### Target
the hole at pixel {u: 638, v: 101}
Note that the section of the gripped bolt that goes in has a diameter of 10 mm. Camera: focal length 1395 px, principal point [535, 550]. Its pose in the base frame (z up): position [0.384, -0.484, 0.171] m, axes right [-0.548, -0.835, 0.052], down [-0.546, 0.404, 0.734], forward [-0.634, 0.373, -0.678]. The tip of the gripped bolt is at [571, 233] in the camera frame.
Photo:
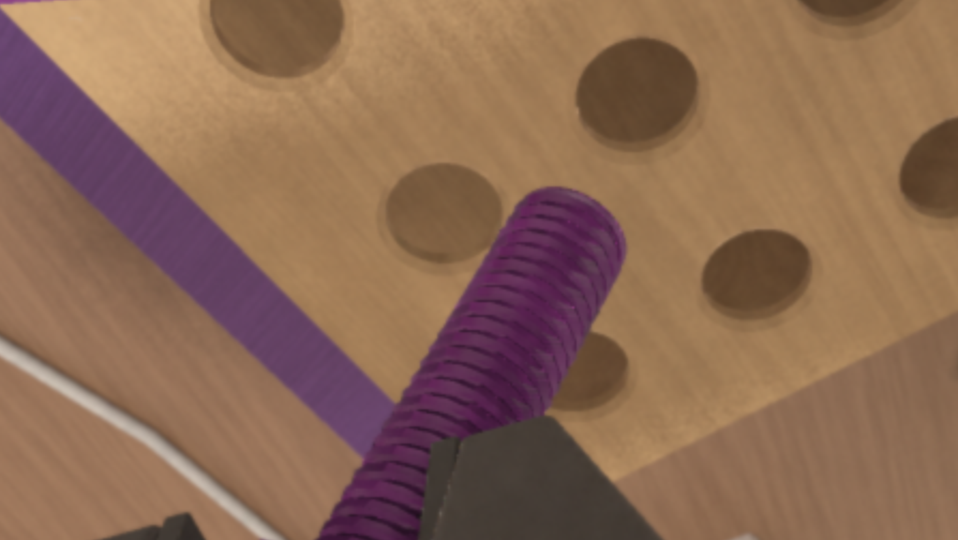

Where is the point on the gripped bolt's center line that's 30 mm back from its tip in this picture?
[412, 515]

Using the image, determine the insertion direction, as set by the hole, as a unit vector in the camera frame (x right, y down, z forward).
[-0.05, -0.73, 0.68]

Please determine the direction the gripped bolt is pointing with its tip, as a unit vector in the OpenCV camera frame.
[0.38, -0.77, 0.52]

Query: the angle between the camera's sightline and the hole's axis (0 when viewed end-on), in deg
30°

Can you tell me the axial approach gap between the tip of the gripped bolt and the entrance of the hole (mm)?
13.8 mm

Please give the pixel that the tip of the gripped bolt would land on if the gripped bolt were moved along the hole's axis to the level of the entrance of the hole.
[560, 141]

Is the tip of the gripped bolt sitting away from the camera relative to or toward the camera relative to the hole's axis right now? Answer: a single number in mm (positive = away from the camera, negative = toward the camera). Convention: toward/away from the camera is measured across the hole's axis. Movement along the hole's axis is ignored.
2.4

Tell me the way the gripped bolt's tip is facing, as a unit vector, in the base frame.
[-0.12, -0.43, -0.89]

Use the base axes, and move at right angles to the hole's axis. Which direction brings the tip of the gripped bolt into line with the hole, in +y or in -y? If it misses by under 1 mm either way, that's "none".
-y

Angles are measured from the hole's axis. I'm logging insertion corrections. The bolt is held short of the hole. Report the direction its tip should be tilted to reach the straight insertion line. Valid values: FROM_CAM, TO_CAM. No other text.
FROM_CAM

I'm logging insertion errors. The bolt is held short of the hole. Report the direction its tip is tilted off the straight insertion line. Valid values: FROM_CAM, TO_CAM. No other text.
TO_CAM

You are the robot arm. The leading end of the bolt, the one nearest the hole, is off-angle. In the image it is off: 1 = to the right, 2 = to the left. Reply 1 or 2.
1

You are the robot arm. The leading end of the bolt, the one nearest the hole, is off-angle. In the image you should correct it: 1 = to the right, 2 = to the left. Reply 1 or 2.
2
